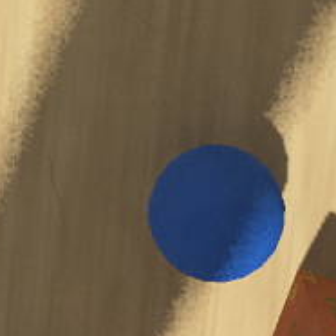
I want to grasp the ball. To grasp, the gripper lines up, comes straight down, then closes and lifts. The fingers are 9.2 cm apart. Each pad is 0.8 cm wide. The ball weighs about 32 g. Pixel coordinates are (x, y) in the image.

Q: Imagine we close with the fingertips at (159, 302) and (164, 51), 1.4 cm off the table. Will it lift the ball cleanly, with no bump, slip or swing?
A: No
